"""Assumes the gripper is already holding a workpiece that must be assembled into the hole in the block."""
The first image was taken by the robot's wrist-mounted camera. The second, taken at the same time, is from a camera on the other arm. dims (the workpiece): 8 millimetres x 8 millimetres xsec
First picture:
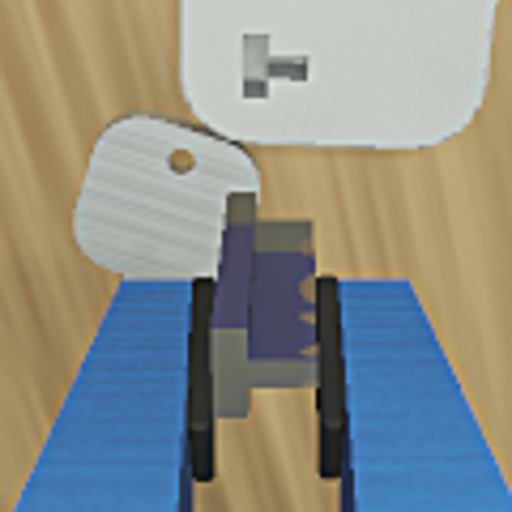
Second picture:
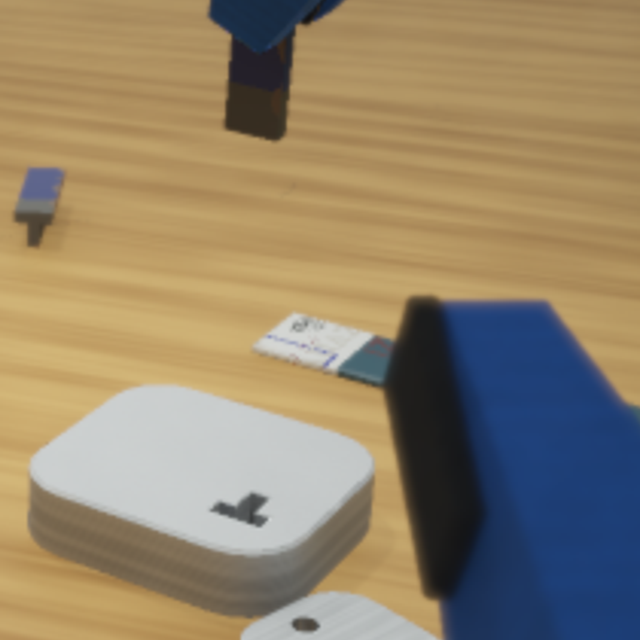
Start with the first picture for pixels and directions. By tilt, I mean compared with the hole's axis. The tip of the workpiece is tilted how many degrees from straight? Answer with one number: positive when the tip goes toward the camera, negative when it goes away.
+2°

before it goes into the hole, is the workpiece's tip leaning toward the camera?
yes

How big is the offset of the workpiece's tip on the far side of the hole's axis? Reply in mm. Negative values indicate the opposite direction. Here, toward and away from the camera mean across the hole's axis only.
-1.3

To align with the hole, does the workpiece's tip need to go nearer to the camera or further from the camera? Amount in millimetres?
1.3 mm further

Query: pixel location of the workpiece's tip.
[271, 231]

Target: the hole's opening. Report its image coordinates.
[274, 68]

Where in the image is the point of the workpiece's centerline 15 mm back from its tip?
[267, 306]

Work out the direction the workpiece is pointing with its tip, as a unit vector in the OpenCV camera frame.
[-0.02, -0.45, 0.89]

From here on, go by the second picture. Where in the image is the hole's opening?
[247, 506]

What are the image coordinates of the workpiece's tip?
[262, 126]

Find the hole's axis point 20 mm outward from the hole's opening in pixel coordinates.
[256, 388]

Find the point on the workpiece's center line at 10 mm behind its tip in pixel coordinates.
[269, 58]

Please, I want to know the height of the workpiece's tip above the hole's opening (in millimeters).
60.5

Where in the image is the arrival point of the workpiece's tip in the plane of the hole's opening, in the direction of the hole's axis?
[237, 506]

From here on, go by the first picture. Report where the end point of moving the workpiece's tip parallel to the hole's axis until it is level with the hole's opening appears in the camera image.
[268, 58]

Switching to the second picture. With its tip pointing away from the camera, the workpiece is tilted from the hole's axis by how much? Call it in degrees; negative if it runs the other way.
+2
